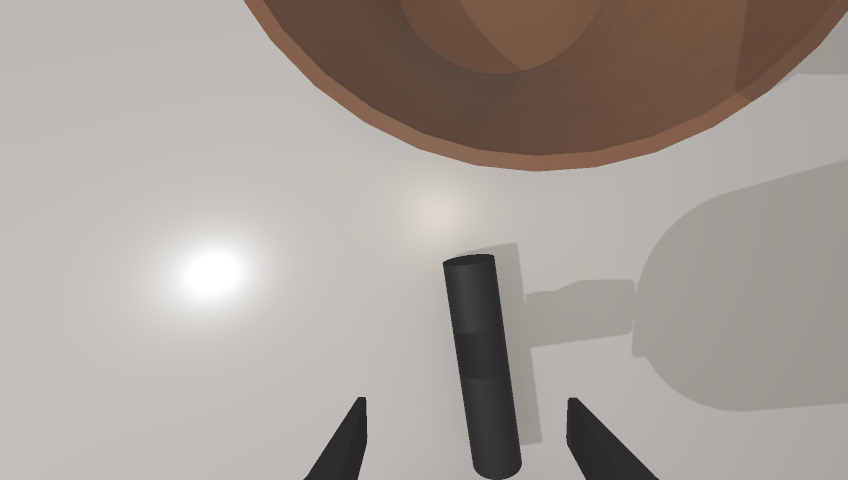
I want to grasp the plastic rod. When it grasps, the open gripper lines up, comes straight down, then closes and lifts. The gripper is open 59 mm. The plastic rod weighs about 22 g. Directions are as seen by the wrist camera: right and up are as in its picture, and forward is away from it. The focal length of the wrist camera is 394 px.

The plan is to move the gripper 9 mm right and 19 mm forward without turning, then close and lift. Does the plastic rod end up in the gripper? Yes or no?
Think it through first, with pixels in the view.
Open fingertips: [400, 392] and [571, 392]
Their height above the table: 26 mm
Way in: clear.
Between the pads: nothing. They close 7 mm short of it.
Answer: No

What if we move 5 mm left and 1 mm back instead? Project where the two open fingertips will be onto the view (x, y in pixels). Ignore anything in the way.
[348, 419] and [549, 420]

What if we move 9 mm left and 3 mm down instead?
[336, 430] and [536, 431]

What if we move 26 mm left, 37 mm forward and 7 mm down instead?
[315, 393] and [466, 393]
